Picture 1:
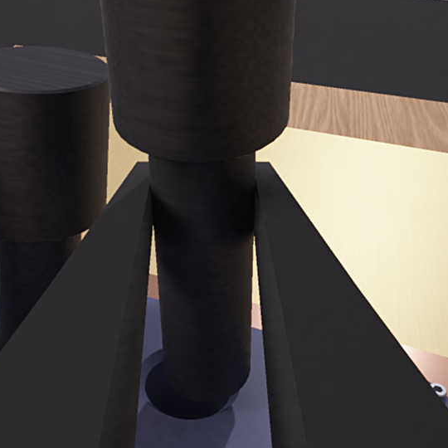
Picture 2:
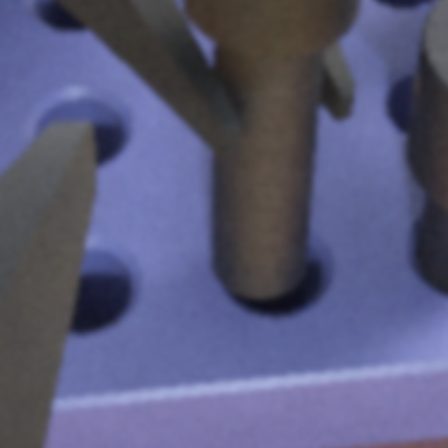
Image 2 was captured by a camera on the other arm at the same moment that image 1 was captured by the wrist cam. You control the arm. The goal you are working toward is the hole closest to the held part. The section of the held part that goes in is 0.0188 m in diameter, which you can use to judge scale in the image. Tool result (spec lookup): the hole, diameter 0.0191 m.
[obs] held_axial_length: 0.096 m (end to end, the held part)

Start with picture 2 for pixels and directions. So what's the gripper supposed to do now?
Swing the held part's tail end 11.2 degrees towards the camera, pivoting on its leading end. Move the held part 3.5 mm right and 1.7 mm away from the camera. Then guide it straight in.
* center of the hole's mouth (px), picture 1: (188, 379)
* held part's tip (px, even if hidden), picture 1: (207, 368)
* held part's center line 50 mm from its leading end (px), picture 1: (202, 183)
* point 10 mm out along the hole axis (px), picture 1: (192, 343)
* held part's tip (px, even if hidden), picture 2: (258, 264)
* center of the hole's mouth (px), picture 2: (276, 266)
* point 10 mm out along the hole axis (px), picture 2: (277, 240)
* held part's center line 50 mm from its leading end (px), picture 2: (268, 69)
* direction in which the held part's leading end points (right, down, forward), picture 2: [-0.07, 0.77, 0.64]
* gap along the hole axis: 3.6 mm
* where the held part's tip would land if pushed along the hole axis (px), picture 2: (258, 274)
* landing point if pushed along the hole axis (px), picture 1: (206, 380)
